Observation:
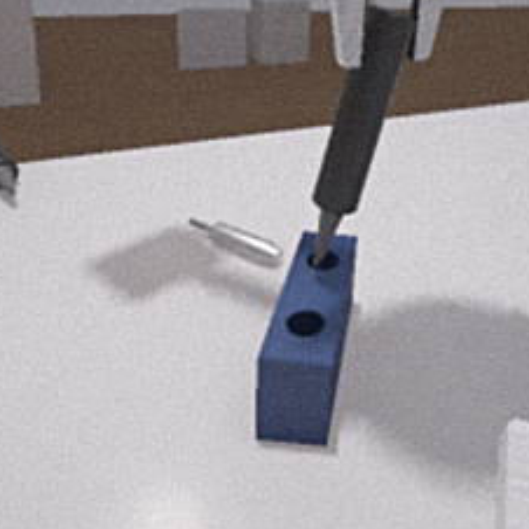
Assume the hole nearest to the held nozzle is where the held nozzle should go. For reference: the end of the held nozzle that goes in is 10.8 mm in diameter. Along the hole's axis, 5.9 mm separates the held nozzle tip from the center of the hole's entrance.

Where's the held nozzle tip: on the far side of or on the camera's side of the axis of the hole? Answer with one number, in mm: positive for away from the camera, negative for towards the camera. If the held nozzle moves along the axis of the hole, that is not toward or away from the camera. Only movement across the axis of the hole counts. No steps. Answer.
-11.7
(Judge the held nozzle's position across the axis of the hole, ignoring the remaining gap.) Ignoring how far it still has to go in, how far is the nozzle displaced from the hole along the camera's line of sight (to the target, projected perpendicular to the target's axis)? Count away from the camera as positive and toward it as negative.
-11.7 mm
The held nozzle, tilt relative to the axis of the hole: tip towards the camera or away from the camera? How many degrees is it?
towards, 7°
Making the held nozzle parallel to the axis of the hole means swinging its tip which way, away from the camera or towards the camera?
away
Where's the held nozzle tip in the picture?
(316, 265)
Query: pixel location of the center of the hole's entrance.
(323, 260)
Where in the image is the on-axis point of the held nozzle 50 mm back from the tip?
(351, 147)
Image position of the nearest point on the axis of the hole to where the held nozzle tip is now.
(324, 248)
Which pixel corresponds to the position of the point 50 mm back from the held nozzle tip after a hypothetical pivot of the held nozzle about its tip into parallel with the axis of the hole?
(322, 149)
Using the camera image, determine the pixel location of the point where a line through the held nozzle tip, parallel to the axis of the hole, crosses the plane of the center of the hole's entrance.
(315, 277)
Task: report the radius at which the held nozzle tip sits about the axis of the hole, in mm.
12.0 mm
